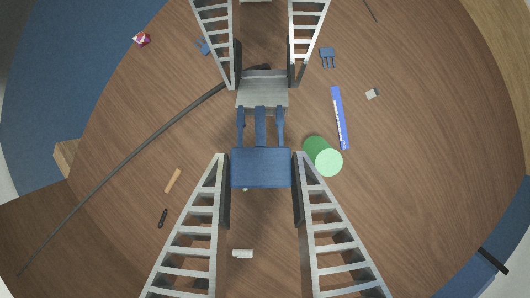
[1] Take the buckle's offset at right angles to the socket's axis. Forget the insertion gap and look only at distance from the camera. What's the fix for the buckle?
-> Move it away from the camera.

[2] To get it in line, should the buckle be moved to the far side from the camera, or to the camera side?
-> To the far side from the camera, 5.4 mm.

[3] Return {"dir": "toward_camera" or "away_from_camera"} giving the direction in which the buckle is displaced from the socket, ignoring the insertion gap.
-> {"dir": "toward_camera"}

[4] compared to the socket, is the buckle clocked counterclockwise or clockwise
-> clockwise

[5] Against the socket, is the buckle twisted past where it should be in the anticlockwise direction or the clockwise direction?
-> clockwise

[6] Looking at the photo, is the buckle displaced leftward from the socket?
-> Yes

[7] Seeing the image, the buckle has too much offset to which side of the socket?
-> The left

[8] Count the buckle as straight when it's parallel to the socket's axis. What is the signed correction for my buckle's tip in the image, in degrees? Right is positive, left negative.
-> 4°

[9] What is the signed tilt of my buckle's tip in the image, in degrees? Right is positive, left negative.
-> -4°

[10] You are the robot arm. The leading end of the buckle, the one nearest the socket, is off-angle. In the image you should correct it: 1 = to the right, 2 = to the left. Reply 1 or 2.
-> 1

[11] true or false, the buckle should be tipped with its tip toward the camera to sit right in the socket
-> false

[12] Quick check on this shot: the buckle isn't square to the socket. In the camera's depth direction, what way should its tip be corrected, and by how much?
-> Away from the camera, 15°

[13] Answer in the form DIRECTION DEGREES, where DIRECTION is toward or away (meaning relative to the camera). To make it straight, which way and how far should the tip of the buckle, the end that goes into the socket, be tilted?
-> away 15
